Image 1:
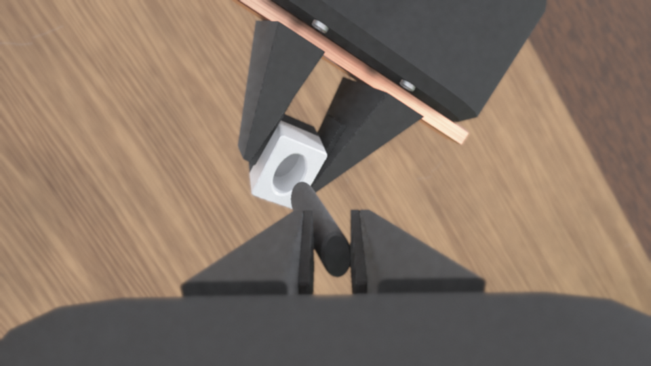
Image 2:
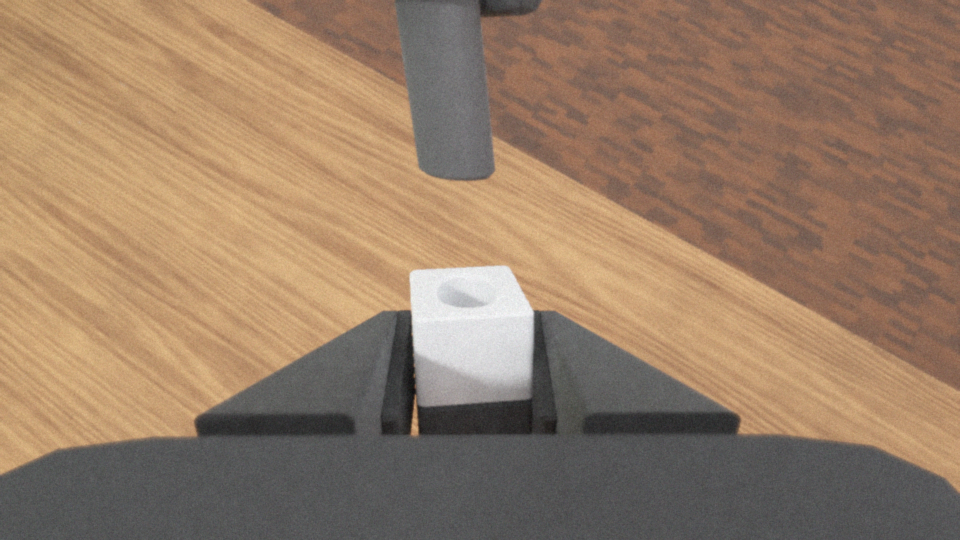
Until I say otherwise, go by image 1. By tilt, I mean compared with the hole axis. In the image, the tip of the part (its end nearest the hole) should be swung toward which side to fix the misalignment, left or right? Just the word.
right
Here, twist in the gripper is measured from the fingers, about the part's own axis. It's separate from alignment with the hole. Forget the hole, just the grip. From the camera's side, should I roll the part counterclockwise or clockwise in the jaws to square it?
clockwise
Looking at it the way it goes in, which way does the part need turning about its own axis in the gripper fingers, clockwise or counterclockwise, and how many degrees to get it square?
9.0° clockwise
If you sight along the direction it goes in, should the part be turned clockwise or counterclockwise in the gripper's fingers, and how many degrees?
Clockwise, 9.0 degrees
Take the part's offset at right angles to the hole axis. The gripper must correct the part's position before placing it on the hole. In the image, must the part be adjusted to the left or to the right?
To the left
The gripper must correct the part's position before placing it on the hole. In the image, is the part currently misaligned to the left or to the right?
To the right
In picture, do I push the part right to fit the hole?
No
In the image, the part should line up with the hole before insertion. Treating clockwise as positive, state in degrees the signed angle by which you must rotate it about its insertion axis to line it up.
+38.0°
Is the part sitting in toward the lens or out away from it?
in
